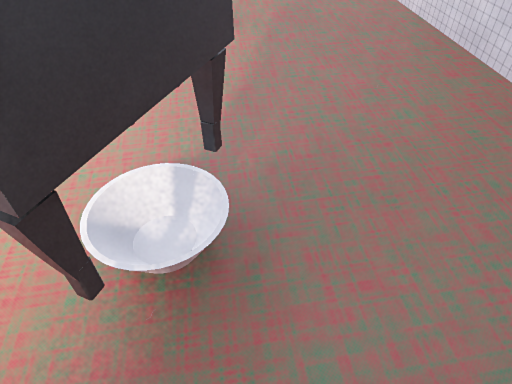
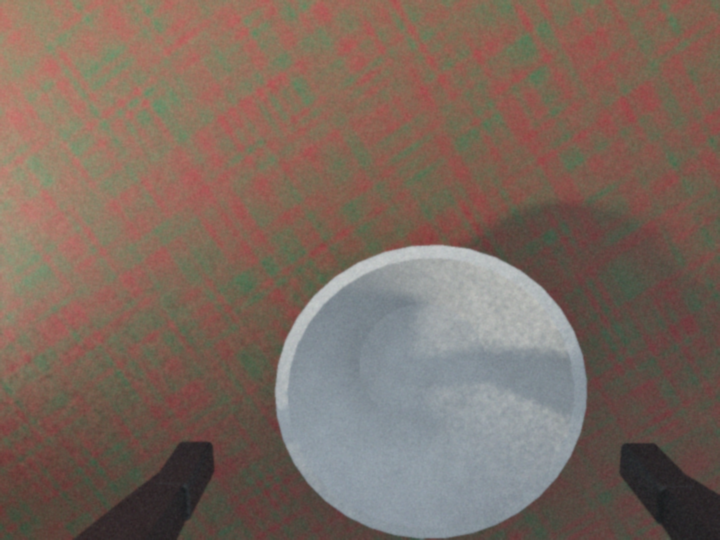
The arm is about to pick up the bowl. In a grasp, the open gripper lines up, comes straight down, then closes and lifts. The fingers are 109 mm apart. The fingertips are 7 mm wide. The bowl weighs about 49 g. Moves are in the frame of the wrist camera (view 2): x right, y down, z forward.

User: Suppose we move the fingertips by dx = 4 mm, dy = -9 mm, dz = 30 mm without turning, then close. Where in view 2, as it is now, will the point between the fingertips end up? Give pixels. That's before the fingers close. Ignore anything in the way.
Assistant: (420, 399)

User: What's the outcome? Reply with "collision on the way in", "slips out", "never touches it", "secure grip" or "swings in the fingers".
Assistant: secure grip

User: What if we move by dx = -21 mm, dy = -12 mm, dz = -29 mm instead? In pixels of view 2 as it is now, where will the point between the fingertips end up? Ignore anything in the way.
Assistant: (333, 448)

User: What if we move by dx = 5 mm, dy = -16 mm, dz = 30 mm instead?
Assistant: (422, 378)

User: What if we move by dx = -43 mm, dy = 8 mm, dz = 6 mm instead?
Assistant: (260, 480)

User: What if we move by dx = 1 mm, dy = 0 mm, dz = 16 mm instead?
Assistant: (414, 440)

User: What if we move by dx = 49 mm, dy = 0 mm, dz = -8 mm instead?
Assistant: (610, 468)

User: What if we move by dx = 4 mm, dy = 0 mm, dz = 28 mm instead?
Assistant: (419, 430)

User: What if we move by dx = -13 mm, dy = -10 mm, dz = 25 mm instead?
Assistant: (364, 402)
